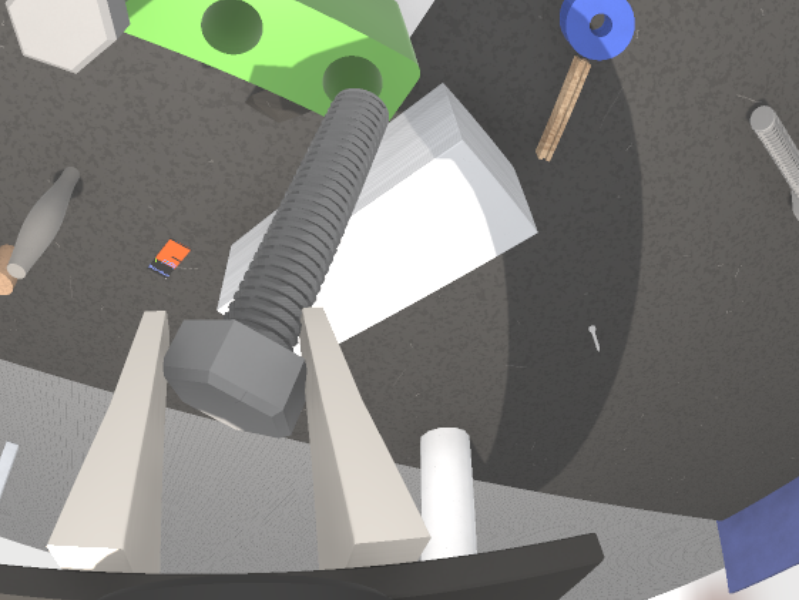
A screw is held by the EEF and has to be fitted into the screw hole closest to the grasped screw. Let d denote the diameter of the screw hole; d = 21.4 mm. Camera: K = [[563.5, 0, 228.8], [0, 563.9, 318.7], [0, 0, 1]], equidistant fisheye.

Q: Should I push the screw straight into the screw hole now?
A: Not yet. Swing the screw's back end 18° right and 11° closer to the camera, pivoting on its tip. Move the screw 2.4 mm left and 1.6 mm closer to the camera. Then push it straight in.
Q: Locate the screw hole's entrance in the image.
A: (352, 82)
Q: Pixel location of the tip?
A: (361, 110)
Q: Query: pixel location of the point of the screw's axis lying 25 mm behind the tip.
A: (338, 160)
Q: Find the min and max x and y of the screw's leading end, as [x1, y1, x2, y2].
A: [335, 88, 387, 130]
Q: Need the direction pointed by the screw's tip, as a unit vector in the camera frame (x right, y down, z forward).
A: [0.41, -0.83, 0.38]
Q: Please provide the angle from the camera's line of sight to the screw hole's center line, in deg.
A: 25
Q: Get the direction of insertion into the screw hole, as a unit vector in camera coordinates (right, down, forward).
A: [0.15, -0.76, 0.63]
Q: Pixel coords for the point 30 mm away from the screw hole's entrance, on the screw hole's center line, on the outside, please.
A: (354, 123)
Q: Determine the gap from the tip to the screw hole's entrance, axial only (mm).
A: 18.0
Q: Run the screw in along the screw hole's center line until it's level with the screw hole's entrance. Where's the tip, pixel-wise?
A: (359, 86)
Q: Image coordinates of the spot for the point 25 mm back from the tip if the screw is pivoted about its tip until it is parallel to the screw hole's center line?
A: (363, 150)
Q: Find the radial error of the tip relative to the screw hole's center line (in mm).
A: 2.9
